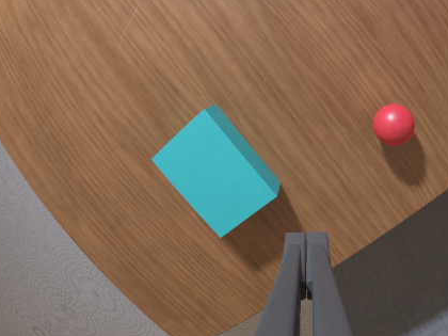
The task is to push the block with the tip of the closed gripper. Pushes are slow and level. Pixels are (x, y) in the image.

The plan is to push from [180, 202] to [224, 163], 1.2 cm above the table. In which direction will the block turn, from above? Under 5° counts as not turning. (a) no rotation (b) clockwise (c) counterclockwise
a
